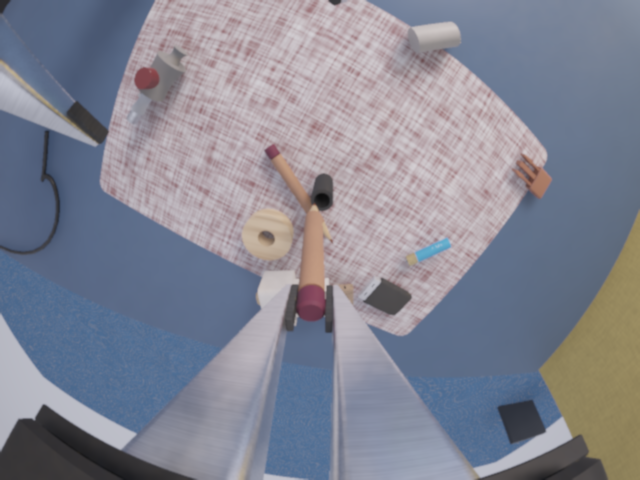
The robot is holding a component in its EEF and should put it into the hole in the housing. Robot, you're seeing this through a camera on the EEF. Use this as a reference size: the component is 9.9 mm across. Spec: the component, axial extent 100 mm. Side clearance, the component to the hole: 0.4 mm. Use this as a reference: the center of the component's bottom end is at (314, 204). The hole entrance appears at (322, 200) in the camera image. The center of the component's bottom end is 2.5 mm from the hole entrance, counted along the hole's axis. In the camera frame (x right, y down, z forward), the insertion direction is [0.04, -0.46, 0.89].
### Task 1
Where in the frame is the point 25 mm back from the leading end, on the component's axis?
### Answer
(313, 219)
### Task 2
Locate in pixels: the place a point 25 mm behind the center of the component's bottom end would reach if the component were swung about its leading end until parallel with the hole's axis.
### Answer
(311, 219)
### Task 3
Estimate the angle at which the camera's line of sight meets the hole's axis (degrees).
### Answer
19°
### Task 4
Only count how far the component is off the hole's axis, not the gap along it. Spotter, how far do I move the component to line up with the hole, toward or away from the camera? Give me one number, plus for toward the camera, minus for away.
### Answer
+2.5 mm
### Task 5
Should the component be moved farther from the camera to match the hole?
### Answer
No
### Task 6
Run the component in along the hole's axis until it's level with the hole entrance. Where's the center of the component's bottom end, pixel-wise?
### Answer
(314, 202)
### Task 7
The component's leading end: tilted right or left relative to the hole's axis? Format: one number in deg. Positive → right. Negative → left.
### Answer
-3
